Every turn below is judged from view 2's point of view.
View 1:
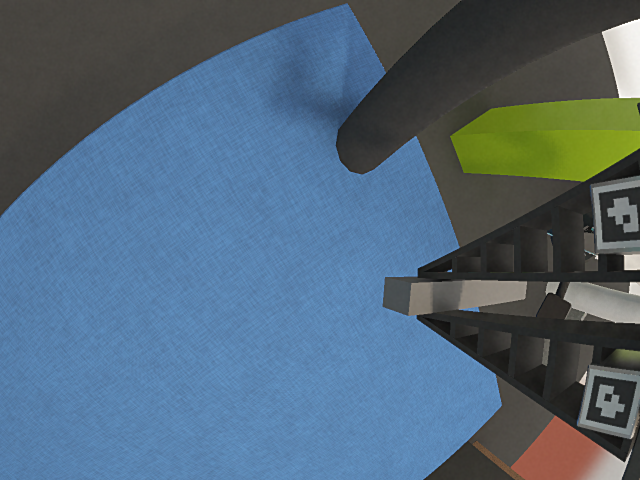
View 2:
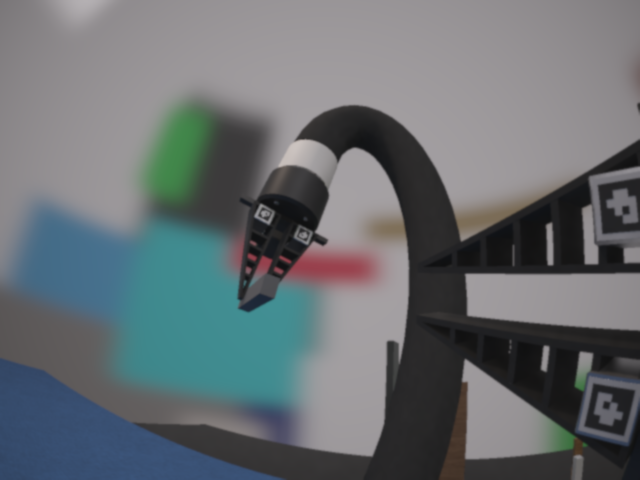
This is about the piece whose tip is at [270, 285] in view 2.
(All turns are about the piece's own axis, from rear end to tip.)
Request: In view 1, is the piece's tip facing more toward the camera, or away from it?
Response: Away
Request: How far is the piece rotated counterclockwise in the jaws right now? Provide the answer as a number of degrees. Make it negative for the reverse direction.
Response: 6
